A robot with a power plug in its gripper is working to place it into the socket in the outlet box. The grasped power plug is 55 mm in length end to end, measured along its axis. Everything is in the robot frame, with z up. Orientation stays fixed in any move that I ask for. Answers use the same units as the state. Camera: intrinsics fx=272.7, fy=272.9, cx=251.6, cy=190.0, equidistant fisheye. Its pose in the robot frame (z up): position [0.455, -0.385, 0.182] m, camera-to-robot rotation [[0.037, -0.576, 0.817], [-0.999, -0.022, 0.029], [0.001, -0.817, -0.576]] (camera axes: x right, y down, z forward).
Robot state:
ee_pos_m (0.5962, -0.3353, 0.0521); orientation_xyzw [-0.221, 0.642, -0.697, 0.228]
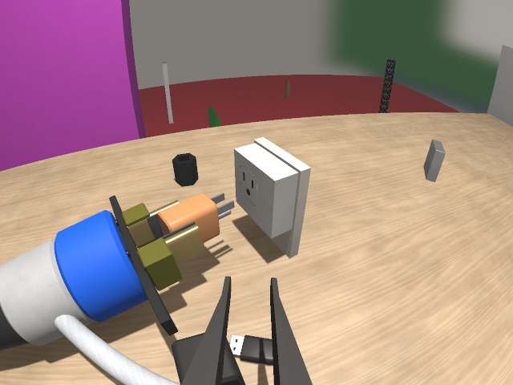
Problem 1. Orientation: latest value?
[-0.221, 0.642, -0.697, 0.228]
